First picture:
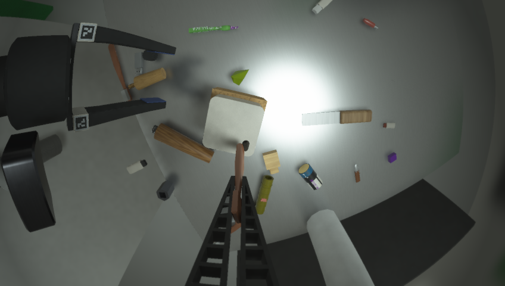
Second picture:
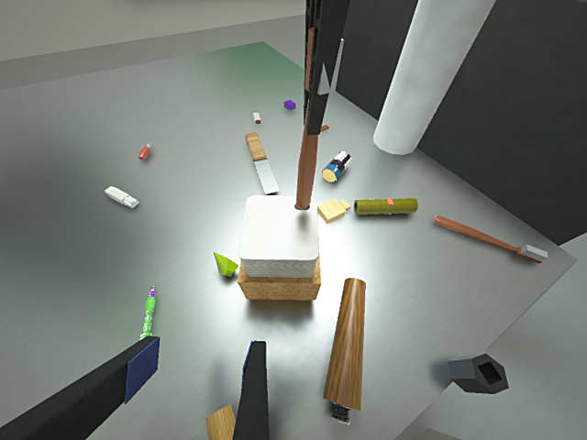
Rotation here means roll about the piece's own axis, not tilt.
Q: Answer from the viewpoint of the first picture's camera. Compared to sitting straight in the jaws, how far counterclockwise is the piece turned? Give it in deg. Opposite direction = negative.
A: 17
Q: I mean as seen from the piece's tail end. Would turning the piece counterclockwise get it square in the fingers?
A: No
